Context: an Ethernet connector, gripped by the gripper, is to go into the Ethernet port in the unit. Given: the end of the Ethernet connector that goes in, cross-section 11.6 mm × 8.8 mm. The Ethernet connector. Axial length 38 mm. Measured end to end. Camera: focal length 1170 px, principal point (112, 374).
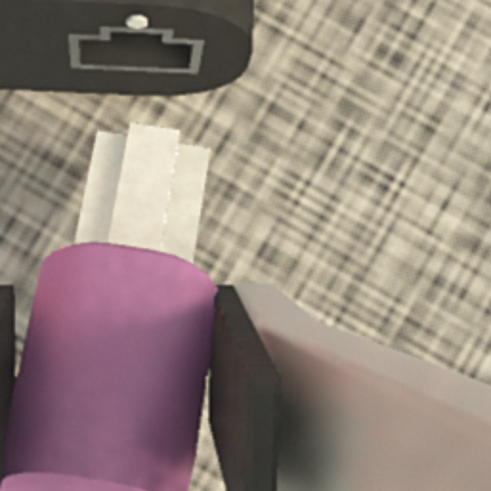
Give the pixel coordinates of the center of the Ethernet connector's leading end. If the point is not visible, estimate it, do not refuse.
(152, 156)
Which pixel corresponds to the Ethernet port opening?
(135, 54)
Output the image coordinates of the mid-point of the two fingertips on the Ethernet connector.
(112, 353)
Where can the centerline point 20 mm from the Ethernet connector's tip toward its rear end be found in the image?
(121, 325)
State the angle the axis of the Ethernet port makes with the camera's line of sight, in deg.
68
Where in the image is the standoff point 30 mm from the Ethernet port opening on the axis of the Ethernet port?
(123, 331)
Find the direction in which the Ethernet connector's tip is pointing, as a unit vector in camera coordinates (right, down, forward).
[0.16, -0.90, 0.41]
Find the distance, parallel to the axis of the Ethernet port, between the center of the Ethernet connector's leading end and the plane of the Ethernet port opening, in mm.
11.7 mm
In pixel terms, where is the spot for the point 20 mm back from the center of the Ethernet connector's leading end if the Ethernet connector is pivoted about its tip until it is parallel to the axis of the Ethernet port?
(144, 346)
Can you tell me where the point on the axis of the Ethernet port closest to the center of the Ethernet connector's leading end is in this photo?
(130, 160)
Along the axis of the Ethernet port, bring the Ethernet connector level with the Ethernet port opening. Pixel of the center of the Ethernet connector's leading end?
(156, 49)
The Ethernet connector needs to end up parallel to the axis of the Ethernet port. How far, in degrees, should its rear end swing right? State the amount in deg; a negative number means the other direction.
7
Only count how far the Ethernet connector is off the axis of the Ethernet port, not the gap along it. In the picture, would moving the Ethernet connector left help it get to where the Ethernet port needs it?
Yes
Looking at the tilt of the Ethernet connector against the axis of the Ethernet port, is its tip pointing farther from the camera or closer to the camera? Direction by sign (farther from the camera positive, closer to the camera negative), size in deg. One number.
17
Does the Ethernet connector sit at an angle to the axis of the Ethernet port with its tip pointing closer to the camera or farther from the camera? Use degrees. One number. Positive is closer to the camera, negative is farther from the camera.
-17
